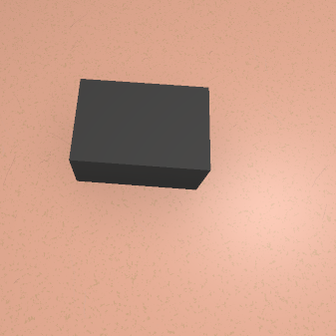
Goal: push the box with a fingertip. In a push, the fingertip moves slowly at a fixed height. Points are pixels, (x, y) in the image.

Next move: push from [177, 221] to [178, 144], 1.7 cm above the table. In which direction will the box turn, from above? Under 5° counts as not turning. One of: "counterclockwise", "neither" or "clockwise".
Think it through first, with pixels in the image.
In the image, it goes mostly up.
The center of mass is at [140, 136].
The push's line passes right of the center of mass.
Pushing up, right of the center of mass, turns it counterclockwise.
Answer: counterclockwise
